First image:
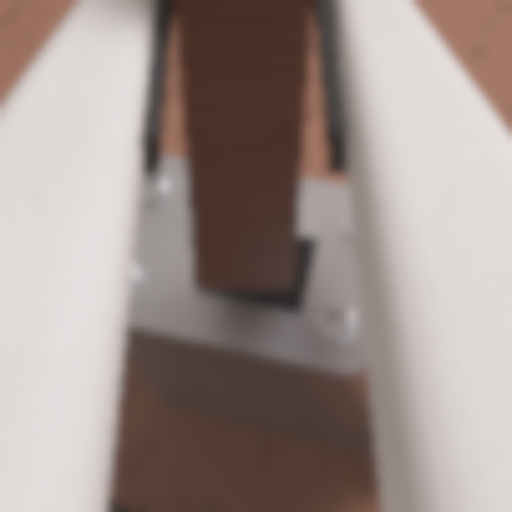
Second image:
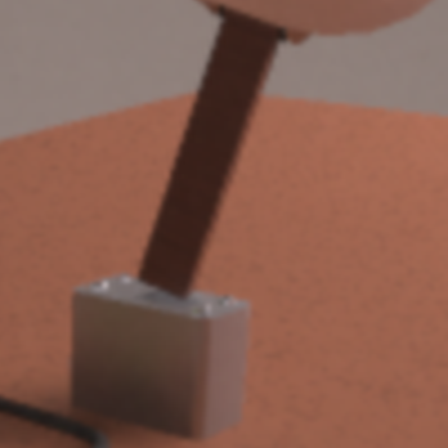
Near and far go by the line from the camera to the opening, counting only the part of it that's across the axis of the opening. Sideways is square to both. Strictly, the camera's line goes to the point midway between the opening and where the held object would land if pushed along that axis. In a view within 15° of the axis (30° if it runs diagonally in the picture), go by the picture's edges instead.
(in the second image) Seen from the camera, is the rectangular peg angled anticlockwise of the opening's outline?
Yes

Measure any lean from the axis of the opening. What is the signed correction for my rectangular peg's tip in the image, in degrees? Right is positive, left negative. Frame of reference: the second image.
14°

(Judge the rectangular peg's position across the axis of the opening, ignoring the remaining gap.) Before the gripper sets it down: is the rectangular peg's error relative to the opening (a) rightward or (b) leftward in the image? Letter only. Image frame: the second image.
b

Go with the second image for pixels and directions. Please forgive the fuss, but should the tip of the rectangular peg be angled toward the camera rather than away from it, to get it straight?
Yes

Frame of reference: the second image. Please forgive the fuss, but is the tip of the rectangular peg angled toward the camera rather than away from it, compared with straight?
No
